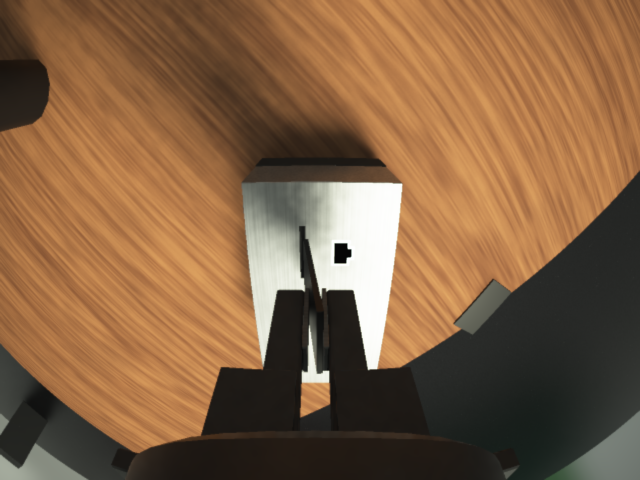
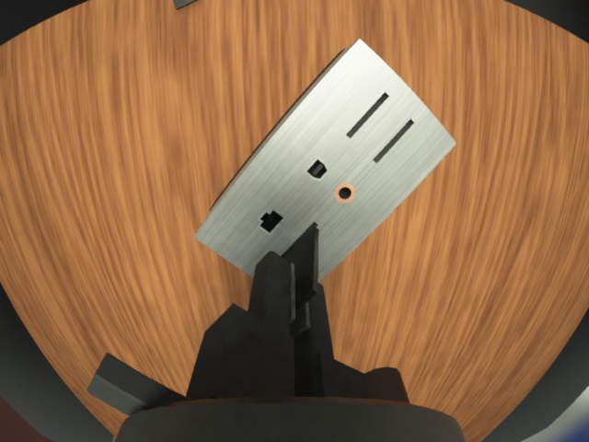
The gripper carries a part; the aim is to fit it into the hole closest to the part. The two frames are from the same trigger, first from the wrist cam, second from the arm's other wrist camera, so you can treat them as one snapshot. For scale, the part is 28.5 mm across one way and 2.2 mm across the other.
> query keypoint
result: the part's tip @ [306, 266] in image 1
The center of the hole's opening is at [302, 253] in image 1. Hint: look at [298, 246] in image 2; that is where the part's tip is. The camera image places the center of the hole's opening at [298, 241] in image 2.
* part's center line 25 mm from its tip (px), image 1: [311, 296]
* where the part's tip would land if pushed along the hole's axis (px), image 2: [297, 237]

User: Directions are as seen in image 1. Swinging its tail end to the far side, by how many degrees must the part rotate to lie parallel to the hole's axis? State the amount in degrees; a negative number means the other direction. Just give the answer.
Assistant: 1
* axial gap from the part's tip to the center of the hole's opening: 10 mm
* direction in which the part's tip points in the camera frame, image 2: [0.09, -0.35, 0.93]
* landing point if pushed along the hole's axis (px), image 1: [306, 256]

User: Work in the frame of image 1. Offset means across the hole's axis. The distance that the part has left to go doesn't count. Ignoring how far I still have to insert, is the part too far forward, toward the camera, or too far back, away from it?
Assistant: It's too far back.
